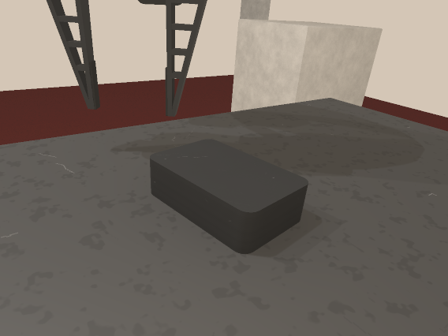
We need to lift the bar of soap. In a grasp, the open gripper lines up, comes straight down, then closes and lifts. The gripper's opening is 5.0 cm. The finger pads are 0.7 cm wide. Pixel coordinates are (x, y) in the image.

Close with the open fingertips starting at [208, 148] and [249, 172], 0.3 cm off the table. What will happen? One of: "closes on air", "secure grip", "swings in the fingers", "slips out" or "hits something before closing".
closes on air
